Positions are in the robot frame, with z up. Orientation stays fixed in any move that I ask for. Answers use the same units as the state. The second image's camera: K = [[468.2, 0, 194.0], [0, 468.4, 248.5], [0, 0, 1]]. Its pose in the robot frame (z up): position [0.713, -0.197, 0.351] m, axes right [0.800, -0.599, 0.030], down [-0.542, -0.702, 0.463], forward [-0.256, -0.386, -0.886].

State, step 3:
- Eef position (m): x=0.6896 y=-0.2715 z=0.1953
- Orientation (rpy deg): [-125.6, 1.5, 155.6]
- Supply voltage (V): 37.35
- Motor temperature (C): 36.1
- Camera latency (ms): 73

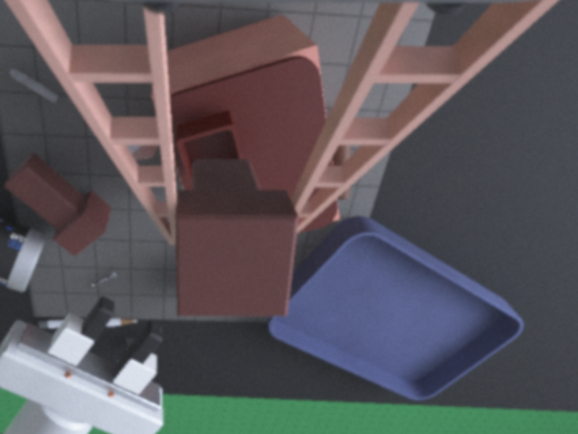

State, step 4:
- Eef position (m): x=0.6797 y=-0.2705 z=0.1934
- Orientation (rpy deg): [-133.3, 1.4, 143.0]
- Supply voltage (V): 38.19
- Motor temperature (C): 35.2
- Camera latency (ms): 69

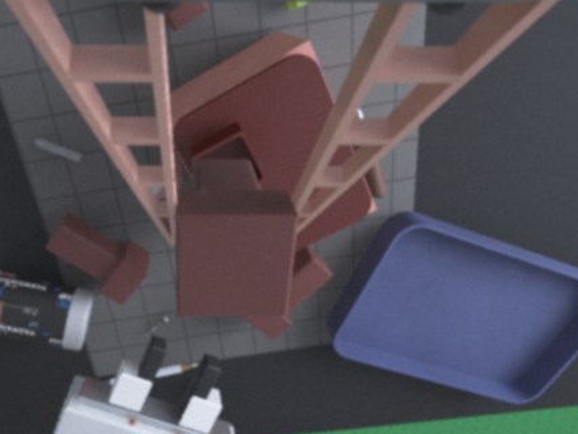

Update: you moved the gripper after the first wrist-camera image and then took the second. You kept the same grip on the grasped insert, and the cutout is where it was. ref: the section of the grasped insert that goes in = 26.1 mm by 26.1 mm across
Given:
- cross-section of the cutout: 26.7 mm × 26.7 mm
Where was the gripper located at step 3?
x=0.6896 y=-0.2715 z=0.1953
